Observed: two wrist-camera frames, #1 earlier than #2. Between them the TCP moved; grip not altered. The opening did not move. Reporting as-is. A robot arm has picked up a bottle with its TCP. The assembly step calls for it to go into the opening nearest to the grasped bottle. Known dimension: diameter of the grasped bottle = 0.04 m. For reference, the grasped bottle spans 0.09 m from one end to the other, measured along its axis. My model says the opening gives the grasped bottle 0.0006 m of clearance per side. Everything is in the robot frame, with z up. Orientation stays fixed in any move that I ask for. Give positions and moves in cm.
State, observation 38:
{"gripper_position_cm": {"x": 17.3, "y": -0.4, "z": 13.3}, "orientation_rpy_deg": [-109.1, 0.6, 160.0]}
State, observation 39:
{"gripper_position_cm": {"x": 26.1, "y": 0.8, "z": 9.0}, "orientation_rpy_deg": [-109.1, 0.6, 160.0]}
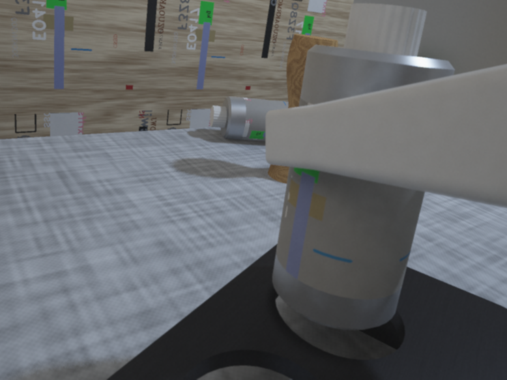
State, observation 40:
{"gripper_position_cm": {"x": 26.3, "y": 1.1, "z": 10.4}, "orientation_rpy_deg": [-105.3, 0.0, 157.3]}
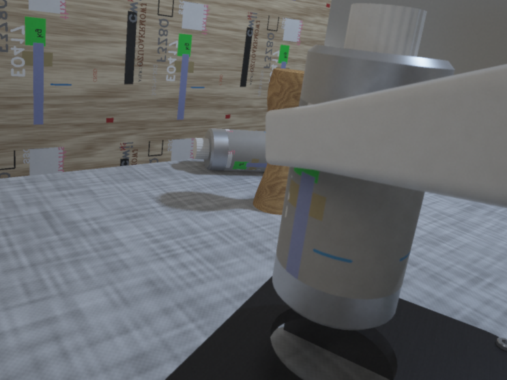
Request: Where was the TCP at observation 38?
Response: {"x": 17.3, "y": -0.4, "z": 13.3}
